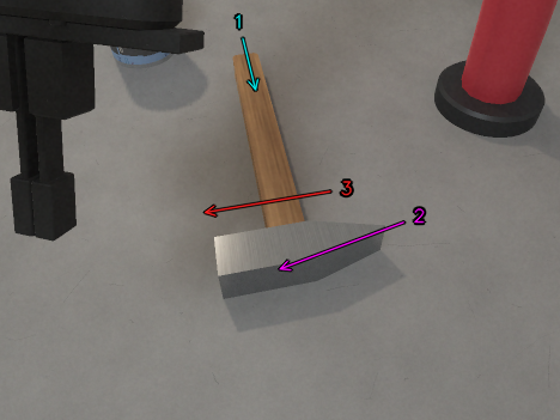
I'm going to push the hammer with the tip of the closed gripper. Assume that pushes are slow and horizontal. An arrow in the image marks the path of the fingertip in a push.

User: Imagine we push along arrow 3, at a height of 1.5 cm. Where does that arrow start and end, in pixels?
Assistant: From (330, 191) to (205, 212)

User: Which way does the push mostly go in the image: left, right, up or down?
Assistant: left

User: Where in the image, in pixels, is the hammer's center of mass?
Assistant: (283, 238)

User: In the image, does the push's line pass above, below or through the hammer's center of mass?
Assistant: Above it

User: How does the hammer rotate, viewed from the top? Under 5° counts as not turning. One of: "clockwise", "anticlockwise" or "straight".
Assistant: anticlockwise
